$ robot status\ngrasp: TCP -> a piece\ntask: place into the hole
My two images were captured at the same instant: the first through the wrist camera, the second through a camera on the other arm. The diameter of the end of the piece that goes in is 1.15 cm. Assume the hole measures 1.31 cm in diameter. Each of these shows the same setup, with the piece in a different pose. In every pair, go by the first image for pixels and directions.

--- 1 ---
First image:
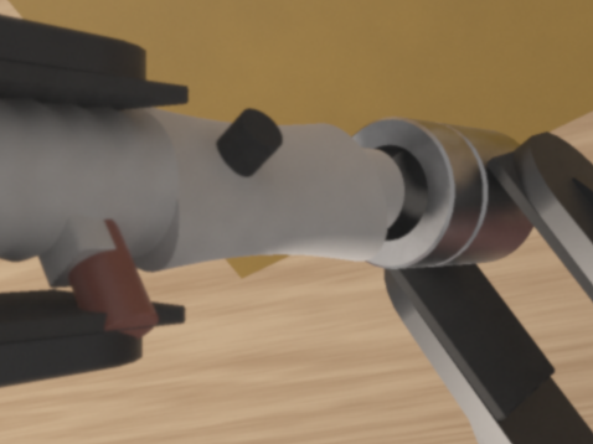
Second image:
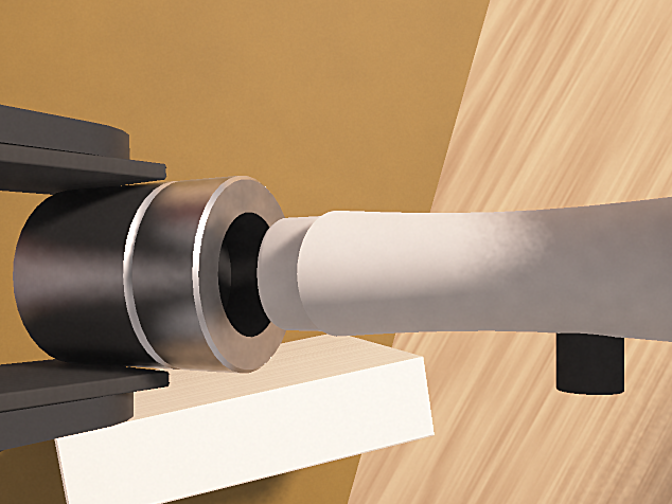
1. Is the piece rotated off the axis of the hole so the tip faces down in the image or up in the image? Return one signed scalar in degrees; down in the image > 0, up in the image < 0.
0

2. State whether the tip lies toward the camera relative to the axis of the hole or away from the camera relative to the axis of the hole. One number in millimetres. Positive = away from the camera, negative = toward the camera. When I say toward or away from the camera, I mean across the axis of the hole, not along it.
0.0

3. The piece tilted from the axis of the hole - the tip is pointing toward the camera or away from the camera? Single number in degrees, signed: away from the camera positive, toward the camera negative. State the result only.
0

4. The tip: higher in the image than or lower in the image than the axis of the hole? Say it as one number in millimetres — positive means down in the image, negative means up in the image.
0.0

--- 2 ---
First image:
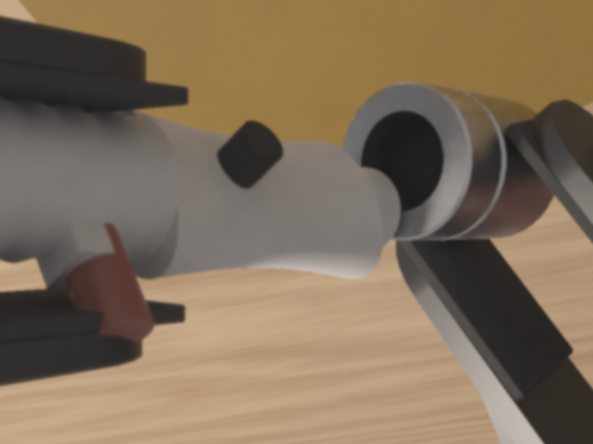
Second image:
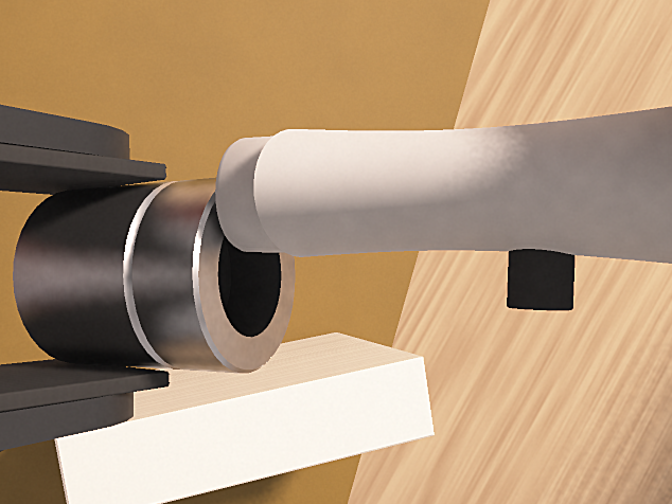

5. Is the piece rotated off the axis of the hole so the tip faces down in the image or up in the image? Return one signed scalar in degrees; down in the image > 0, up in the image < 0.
3

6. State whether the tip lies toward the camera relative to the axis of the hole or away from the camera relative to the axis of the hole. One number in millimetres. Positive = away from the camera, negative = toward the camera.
4.9

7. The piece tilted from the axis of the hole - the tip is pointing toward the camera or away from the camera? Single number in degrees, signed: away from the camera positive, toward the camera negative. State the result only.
1

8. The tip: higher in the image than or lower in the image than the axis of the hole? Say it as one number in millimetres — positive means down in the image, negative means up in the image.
6.8
